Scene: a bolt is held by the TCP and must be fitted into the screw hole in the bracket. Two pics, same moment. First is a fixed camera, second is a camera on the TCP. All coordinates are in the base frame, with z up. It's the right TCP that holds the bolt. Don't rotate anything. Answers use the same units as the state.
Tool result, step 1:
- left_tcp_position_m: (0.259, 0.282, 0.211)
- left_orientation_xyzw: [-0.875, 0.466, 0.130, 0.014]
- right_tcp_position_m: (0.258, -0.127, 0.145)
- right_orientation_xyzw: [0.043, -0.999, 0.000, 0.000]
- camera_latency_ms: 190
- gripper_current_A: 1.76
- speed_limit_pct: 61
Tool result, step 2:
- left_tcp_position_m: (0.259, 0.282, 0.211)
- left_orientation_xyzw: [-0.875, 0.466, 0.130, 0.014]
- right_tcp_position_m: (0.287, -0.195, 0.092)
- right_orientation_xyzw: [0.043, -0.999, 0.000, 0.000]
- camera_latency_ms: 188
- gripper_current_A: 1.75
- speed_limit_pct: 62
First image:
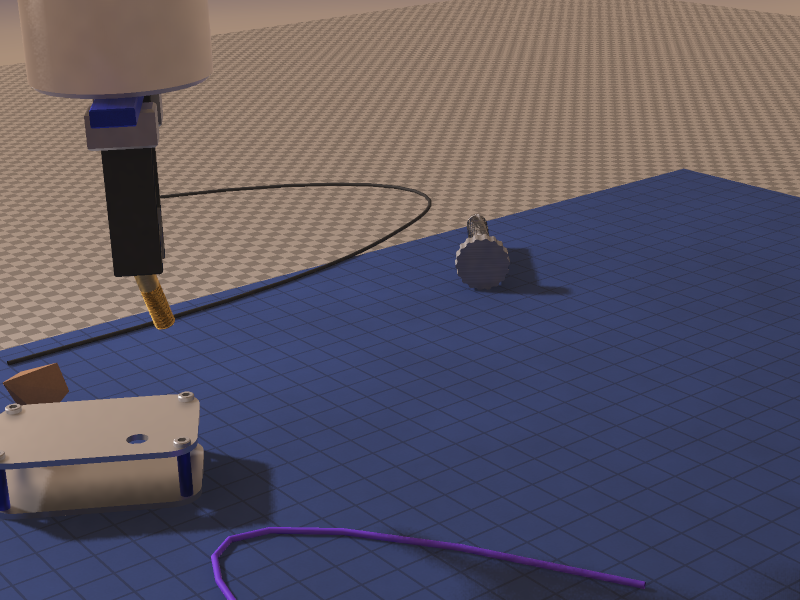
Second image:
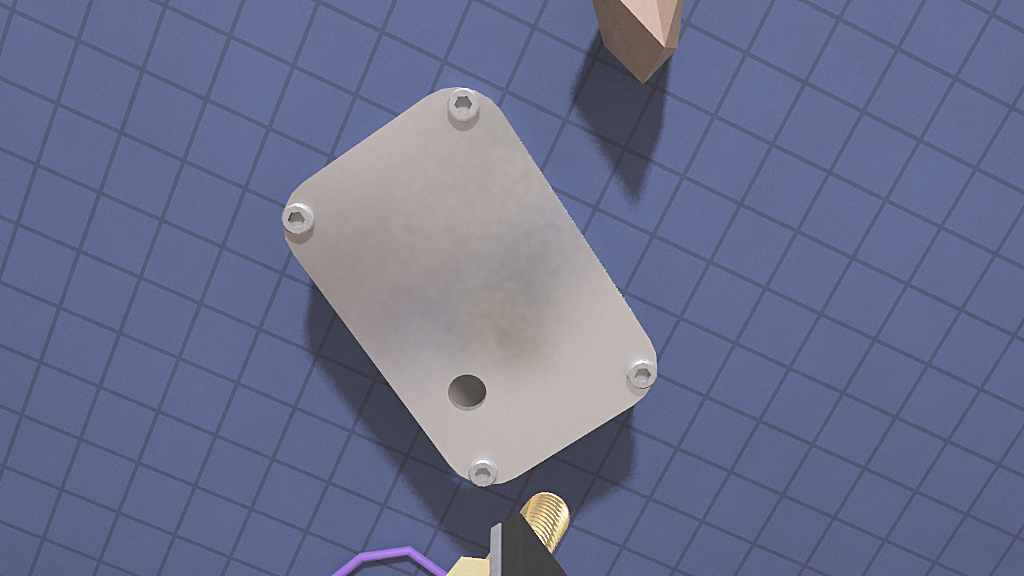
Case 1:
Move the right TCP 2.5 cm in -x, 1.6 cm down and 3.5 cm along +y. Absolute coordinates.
(0.262, -0.160, 0.076)
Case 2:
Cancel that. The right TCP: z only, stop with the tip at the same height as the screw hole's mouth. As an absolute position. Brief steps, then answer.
Now at (0.287, -0.195, 0.092)
Move by (0.000, 0.000, -0.042)
x: 0.287 + 0.000 = 0.287
y: -0.195 + 0.000 = -0.195
z: 0.092 - 0.042 = 0.050
=> (0.287, -0.195, 0.050)
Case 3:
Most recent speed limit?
62%
